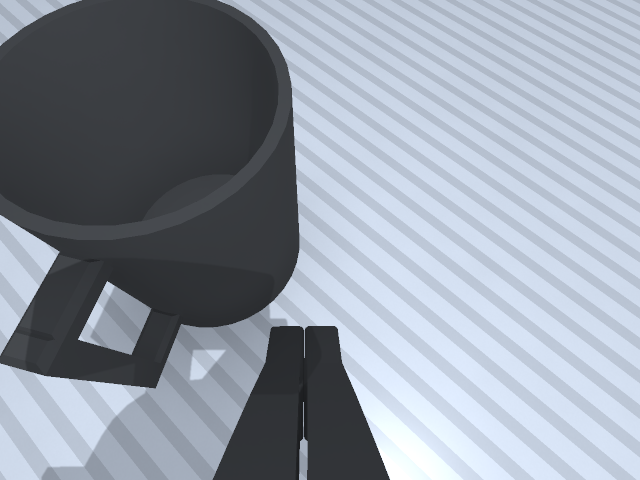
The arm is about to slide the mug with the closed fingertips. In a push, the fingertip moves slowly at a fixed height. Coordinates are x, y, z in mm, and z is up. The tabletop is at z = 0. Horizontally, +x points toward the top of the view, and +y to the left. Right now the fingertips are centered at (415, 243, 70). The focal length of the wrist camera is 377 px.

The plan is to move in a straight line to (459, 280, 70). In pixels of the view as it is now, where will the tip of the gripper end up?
(191, 207)

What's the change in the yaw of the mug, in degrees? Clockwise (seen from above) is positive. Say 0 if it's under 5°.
0
